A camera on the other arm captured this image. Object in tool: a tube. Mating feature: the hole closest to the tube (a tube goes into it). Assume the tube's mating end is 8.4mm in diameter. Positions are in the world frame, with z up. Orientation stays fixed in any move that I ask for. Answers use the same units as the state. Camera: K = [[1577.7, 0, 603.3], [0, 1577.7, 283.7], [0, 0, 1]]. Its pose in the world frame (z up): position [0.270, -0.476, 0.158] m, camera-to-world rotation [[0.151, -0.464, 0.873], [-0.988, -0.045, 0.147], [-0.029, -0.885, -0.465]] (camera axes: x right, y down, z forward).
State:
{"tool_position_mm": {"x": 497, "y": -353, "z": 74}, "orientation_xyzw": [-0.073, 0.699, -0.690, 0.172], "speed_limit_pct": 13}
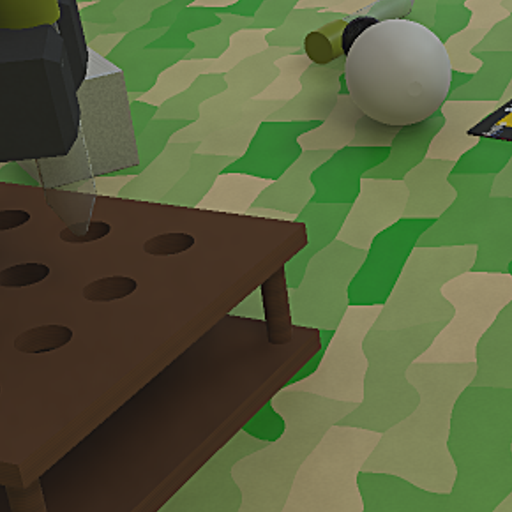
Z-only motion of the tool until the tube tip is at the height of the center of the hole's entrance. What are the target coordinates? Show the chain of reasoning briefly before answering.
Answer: Now at {"x": 497, "y": -353, "z": 74}
Move by {"x": 0, "y": 0, "z": -13}
x: 497 + 0 = 497
y: -353 + 0 = -353
z: 74 - 13 = 61
Answer: {"x": 497, "y": -353, "z": 61}
